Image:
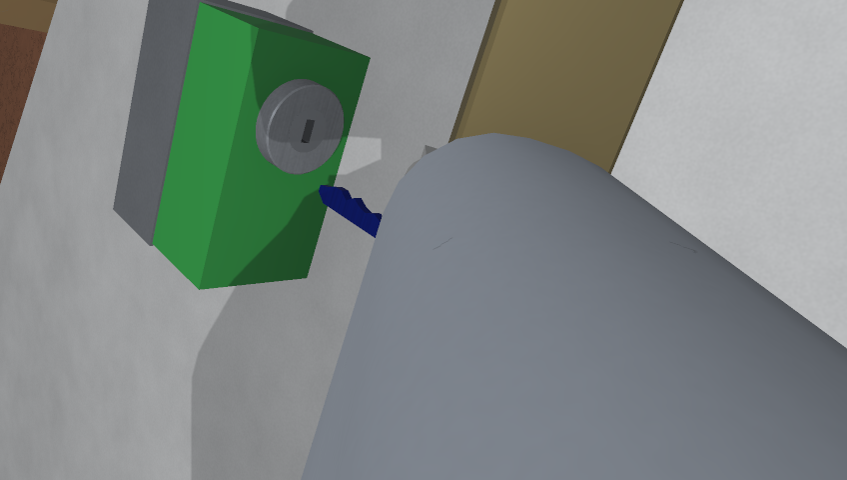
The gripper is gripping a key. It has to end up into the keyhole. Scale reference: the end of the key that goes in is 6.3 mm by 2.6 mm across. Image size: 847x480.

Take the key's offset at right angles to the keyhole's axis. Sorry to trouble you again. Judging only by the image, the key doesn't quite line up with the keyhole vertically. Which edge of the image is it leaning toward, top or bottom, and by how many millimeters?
Bottom, 11 mm
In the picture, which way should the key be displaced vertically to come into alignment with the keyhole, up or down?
Up
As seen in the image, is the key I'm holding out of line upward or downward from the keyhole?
downward
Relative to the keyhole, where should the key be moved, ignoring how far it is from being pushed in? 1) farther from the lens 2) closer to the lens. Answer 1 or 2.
2
